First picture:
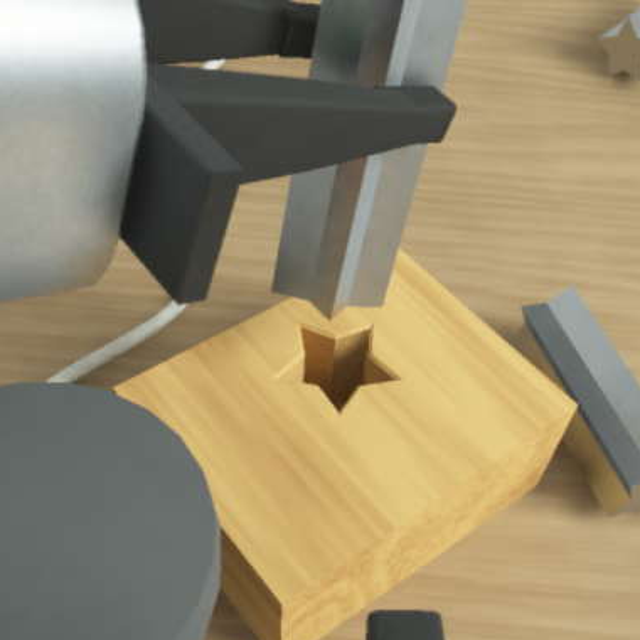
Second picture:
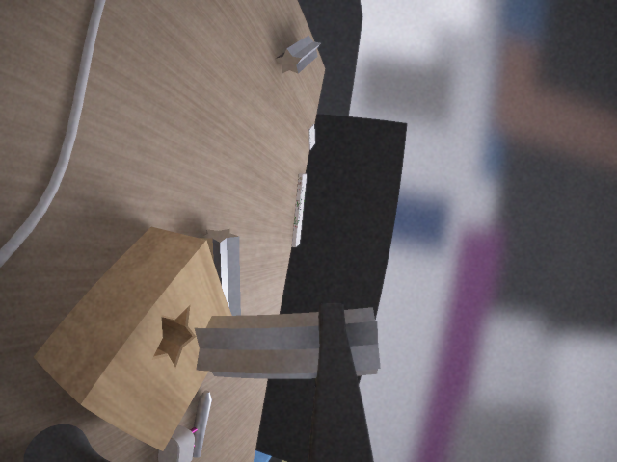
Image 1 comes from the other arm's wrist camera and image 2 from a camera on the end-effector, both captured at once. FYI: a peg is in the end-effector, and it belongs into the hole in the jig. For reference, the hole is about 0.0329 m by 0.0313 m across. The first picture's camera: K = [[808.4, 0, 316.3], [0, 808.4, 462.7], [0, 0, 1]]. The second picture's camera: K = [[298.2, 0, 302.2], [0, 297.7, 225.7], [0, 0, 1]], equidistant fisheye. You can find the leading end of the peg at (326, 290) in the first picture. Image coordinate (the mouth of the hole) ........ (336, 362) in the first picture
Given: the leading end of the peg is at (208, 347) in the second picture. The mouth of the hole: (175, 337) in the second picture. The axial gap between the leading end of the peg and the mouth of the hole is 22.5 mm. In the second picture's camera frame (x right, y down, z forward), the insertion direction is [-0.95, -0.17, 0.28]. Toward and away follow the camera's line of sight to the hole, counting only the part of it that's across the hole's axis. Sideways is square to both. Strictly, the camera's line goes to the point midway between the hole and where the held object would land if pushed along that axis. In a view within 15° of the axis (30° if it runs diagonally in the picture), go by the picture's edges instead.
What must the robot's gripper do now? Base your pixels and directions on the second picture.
Tilt the peg's rear end 18 deg down in the image, pivoting on its tip. Shift the peg 2 mm down in the image and 6 mm farther from the camera. Then slide it straight in.
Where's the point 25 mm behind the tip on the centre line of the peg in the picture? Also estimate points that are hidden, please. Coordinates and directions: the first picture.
(346, 199)
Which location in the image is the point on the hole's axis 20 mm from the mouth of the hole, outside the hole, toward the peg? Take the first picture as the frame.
(342, 311)
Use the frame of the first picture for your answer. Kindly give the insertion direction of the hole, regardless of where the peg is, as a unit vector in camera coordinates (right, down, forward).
[-0.05, 0.56, 0.83]
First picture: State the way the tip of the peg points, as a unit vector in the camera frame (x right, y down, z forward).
[-0.19, 0.75, 0.64]
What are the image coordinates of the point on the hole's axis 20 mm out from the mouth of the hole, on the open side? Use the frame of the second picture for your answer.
(208, 351)
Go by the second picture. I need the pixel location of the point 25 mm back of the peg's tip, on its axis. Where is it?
(260, 348)
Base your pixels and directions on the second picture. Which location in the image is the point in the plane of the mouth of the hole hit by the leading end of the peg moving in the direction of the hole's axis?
(170, 331)
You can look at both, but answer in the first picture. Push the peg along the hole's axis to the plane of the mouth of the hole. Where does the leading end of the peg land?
(321, 348)
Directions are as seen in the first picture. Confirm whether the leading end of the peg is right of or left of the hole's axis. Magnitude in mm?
5 mm left
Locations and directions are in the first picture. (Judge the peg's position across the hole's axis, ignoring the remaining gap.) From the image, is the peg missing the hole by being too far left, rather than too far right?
Yes
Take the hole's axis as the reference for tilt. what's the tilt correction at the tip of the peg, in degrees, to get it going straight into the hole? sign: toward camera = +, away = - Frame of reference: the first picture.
-16°
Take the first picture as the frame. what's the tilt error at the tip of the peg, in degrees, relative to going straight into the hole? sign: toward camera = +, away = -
+16°
